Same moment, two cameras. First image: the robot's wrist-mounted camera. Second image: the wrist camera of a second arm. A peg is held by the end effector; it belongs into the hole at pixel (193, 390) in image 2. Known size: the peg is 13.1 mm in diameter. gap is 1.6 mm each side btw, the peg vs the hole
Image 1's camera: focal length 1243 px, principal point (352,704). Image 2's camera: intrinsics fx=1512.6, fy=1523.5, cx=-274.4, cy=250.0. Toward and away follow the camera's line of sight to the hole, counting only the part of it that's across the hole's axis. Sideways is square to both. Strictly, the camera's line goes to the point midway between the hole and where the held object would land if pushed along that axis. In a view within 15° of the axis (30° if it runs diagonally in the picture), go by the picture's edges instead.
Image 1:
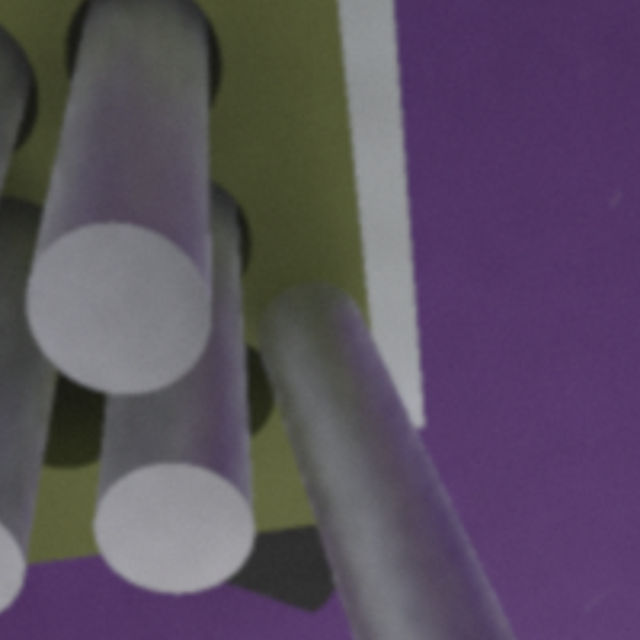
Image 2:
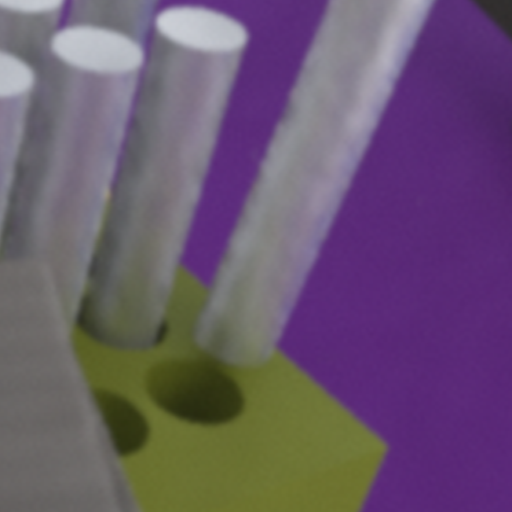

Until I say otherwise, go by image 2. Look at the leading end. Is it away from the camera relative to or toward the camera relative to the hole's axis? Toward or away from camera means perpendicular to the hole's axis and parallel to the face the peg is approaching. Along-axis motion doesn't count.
Away

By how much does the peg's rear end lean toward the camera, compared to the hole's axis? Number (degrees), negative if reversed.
-5
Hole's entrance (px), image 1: (212,392)
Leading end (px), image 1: (310,333)
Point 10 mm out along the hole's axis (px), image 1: (212,435)
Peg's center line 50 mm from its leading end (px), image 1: (407,577)
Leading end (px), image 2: (231,342)
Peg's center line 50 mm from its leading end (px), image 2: (346,79)
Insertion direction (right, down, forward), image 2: [-0.07, 0.80, 0.59]
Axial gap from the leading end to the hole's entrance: 1 mm
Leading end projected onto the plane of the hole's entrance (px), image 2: (229,346)
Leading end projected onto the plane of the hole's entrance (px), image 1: (310,330)
